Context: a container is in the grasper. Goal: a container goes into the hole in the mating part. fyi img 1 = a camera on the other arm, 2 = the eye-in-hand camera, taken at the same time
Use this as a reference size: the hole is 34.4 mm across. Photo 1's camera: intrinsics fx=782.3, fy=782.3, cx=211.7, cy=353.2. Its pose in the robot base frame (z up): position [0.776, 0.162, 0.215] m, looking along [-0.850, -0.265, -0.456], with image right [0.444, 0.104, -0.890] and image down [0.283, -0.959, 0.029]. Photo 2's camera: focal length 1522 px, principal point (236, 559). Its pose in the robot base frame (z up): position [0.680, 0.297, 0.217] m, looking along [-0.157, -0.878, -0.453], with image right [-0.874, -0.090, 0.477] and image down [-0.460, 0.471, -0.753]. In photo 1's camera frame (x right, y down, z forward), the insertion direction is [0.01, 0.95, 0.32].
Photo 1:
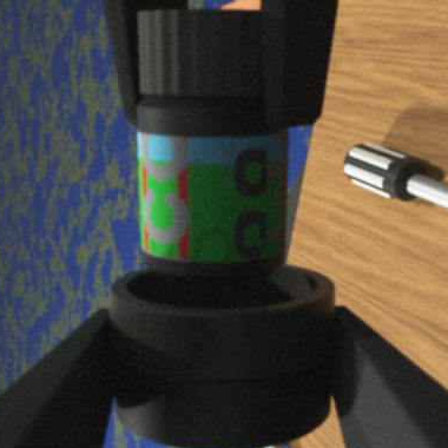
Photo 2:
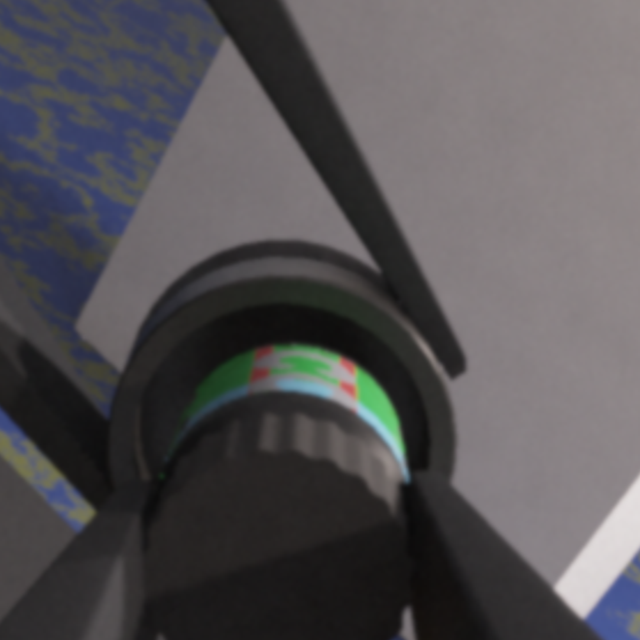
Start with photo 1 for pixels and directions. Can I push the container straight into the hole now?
Yes. It's lined up and straight, so guide it straight in.
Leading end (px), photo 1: (213, 269)
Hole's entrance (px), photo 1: (221, 283)
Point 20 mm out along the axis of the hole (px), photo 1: (220, 169)
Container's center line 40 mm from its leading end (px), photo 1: (213, 26)
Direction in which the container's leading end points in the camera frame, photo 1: [0.00, 0.93, 0.36]
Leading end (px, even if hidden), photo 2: (289, 447)
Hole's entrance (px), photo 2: (281, 450)
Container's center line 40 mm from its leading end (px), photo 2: (277, 572)
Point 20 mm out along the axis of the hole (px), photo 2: (281, 509)
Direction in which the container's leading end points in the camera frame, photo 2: [0.06, -0.35, 0.94]
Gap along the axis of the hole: 3 mm
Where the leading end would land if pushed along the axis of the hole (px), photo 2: (288, 440)
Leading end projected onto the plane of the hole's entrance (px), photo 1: (213, 284)
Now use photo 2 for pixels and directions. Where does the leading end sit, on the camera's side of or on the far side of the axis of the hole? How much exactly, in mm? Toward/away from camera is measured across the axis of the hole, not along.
Camera's side, 1 mm
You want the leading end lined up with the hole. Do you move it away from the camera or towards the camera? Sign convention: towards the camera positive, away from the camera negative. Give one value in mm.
-1
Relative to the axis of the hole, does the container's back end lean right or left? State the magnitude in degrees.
Left, 2°
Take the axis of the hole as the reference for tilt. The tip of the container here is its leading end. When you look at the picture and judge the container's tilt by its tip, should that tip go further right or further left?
The tip should go further left.
